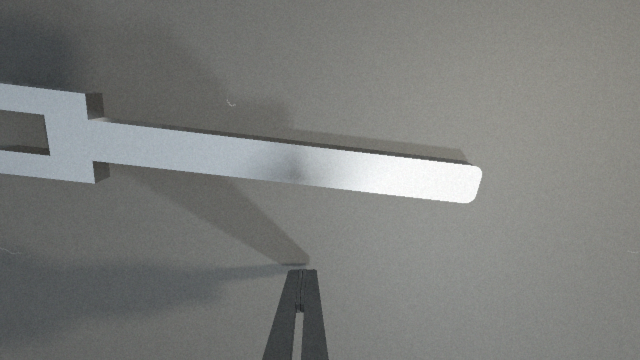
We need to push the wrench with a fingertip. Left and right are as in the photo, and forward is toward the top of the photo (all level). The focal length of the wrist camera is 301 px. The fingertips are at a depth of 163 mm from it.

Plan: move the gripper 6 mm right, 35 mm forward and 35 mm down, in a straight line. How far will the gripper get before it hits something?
About 9 mm
